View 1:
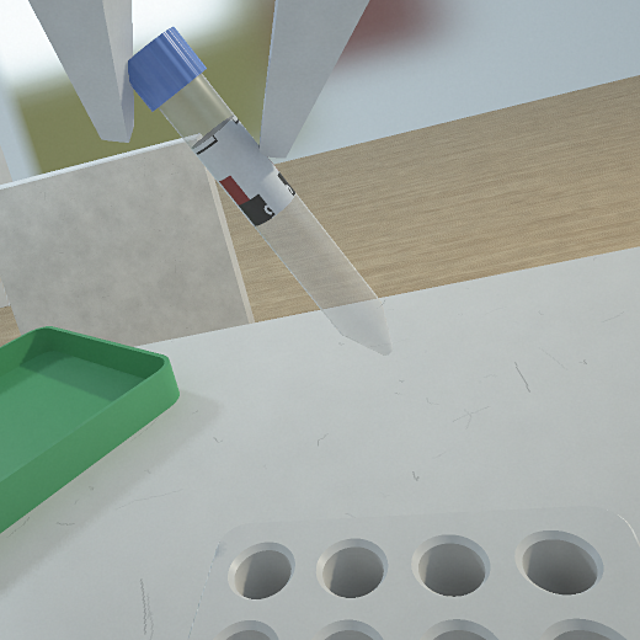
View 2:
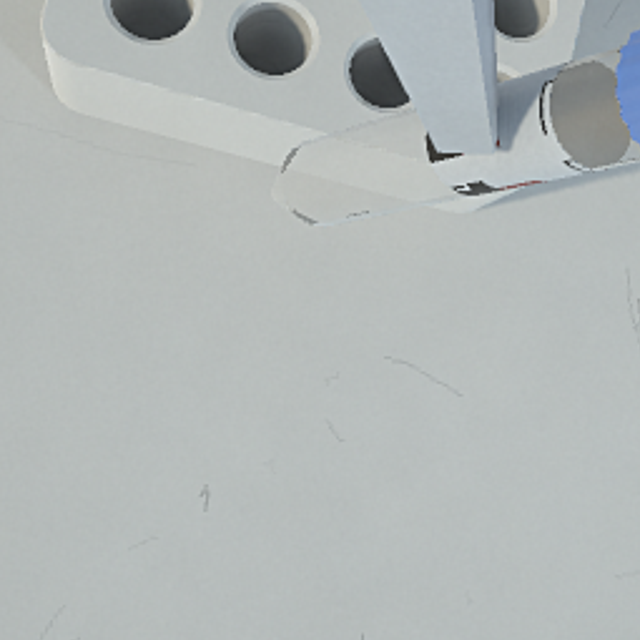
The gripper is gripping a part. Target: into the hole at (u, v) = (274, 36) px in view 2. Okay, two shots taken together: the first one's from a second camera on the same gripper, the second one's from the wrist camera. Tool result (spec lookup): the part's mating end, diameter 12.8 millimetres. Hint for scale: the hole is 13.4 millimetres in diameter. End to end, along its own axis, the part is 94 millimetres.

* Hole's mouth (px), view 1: x=450, y=563
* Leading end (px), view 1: x=387, y=351
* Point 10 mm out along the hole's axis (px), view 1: x=439, y=522
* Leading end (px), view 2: x=280, y=192
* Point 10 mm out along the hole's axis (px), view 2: x=280, y=22
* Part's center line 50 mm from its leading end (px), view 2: x=484, y=141
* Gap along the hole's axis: 32.0 mm
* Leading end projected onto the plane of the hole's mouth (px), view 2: x=259, y=217
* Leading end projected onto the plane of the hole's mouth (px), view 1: x=415, y=463

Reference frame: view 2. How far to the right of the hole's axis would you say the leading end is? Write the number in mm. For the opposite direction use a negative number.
-1.0

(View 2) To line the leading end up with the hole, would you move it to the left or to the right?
Right

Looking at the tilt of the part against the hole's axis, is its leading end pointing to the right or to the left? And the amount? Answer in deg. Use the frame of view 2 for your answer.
Left, 23°

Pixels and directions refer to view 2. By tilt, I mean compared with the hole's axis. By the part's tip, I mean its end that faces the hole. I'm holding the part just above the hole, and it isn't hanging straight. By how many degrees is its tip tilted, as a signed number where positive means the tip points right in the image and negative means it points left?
-23°

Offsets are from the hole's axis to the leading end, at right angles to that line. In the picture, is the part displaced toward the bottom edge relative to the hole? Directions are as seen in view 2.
Yes
